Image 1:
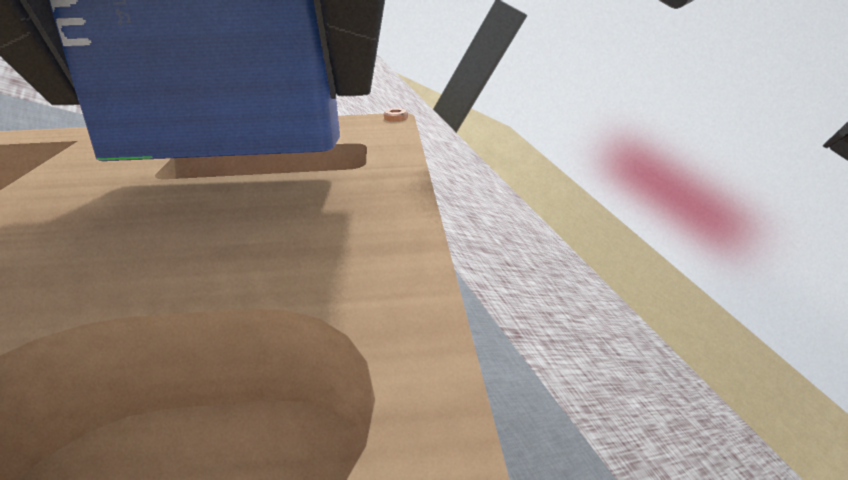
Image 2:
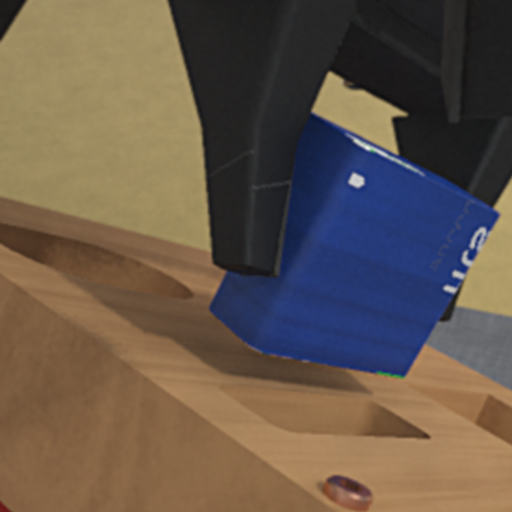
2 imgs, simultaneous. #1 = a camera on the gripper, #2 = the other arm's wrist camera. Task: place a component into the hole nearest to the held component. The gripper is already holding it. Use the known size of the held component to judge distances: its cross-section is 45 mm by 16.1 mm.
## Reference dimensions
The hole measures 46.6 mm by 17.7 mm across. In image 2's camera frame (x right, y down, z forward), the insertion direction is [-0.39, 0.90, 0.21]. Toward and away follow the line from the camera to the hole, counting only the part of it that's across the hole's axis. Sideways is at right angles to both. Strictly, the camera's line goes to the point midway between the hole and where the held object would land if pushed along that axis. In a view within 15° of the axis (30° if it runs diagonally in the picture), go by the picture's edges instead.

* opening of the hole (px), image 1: (266, 159)
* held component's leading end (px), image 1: (225, 147)
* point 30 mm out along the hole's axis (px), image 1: (240, 20)
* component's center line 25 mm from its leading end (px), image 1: (199, 11)
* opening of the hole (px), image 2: (333, 413)
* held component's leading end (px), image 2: (313, 345)
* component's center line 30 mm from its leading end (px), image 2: (391, 204)
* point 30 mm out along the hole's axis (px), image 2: (400, 258)
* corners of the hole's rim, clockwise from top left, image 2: (209, 383), (371, 399), (437, 439), (282, 432)
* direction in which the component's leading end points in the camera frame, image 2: [-0.48, 0.83, 0.27]
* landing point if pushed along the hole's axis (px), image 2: (297, 383)
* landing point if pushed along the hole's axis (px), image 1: (234, 183)
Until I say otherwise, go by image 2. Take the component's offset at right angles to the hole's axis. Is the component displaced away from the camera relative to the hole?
Yes
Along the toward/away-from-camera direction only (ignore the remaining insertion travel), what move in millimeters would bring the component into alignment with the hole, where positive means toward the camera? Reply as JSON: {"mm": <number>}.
{"mm": 11.3}
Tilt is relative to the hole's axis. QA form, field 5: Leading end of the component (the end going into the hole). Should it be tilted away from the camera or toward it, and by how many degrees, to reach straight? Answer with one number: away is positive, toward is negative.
-4°
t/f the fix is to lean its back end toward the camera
false
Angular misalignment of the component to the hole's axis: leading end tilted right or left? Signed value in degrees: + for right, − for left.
-6
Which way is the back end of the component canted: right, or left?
It's canted right.
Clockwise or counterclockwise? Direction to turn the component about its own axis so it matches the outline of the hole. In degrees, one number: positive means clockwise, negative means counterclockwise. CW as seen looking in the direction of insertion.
-3
